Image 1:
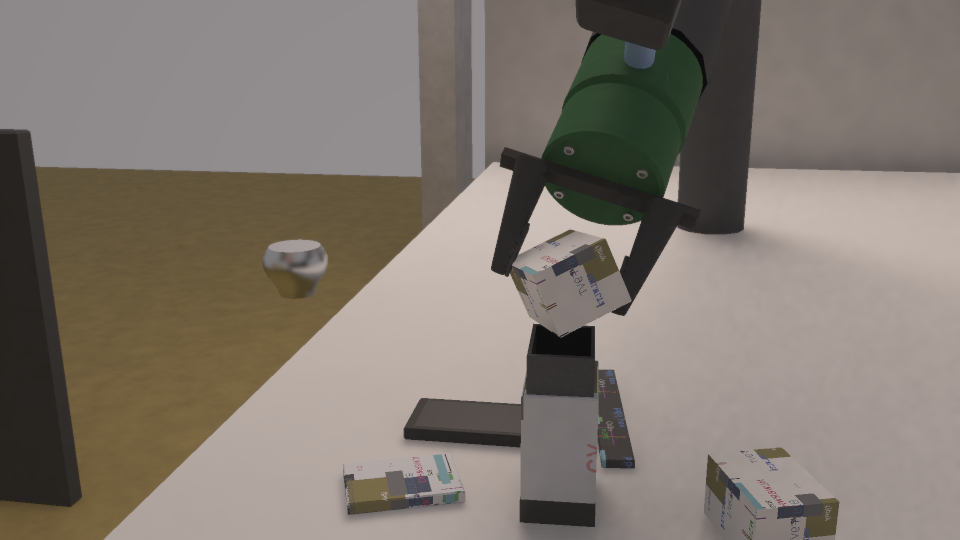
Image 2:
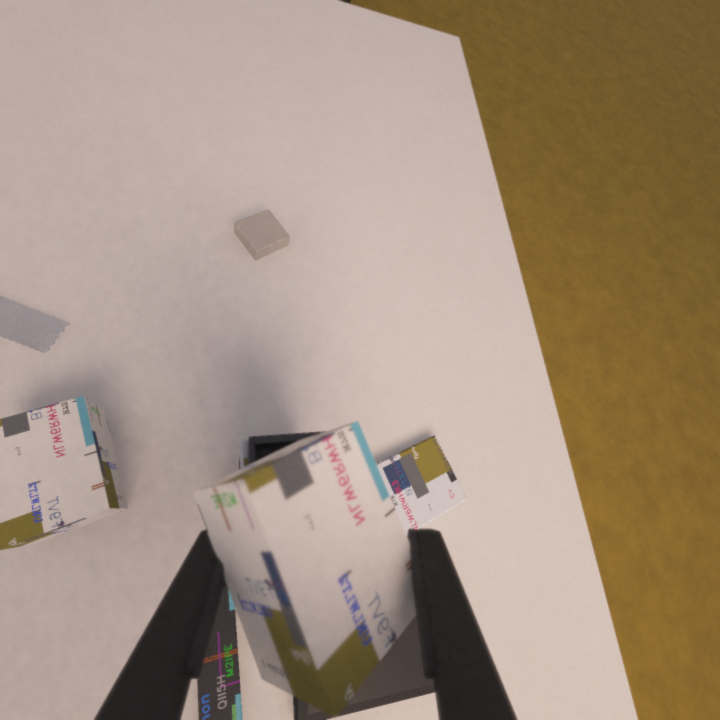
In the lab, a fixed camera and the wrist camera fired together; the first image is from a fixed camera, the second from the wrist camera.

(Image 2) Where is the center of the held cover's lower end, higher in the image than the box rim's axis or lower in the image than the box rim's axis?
Lower
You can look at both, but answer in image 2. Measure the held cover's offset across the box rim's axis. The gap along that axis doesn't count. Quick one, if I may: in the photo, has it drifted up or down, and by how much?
Down, 11.4 mm
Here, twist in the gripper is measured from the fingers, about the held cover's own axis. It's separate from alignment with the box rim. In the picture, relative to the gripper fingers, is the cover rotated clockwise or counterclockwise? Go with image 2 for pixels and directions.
It's rotated counterclockwise.
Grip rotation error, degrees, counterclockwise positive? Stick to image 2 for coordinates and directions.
+30.4°
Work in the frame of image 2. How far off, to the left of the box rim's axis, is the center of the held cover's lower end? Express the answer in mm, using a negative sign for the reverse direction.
4.6
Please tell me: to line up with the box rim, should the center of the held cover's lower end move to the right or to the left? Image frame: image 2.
Right
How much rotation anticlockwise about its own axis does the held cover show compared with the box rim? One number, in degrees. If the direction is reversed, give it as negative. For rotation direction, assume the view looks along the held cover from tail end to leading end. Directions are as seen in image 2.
21.5
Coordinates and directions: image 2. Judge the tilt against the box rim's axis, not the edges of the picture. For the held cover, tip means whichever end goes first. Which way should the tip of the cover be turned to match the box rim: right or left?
Right
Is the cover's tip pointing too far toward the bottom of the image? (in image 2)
Yes
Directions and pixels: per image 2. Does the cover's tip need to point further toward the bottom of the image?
No
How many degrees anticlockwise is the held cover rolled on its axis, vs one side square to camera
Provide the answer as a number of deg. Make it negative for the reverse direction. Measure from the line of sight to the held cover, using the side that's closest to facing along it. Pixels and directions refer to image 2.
30.5
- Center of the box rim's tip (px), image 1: (562, 340)
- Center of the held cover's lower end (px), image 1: (578, 309)
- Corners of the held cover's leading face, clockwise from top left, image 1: (529, 317), (593, 284), (632, 301), (560, 338)
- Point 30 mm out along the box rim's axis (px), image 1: (564, 269)
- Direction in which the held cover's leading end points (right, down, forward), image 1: [0.41, 0.89, 0.21]
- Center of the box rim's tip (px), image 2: (296, 497)
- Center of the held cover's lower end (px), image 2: (282, 543)
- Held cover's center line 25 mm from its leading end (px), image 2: (341, 543)
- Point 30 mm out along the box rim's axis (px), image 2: (315, 494)
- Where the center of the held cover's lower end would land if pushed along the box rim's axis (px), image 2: (278, 540)
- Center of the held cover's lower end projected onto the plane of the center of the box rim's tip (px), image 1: (577, 331)
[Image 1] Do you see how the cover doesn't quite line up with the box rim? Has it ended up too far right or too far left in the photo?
It's ended up too far right.
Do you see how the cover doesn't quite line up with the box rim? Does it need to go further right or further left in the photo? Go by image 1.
It needs to go further left.
